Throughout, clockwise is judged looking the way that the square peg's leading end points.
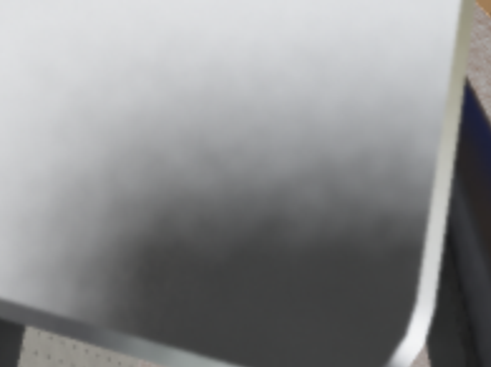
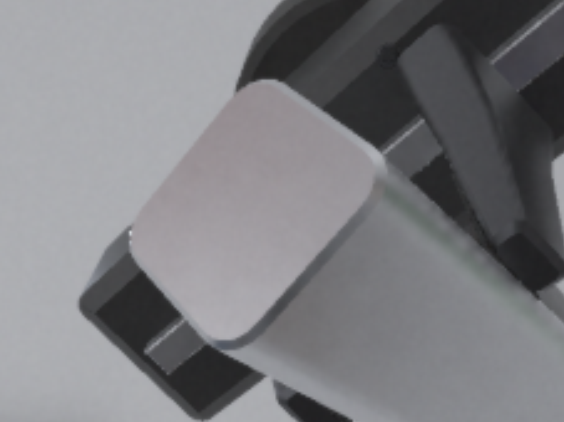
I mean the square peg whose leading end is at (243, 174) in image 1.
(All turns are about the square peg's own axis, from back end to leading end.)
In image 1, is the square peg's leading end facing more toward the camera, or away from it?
away
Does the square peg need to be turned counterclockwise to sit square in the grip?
yes
